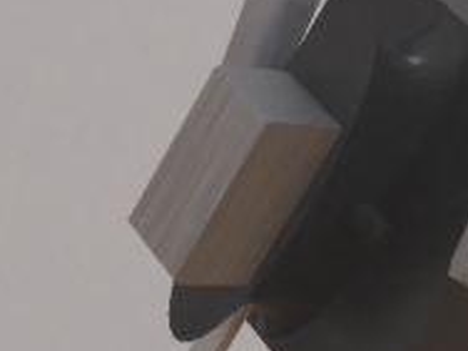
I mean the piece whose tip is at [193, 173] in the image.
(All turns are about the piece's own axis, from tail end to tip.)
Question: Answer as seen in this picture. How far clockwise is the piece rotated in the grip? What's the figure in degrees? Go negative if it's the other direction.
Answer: 23

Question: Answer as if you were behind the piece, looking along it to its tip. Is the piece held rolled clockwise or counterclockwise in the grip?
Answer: counterclockwise

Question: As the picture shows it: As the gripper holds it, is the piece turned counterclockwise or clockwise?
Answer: clockwise

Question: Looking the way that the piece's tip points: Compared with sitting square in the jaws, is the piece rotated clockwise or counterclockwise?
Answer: counterclockwise
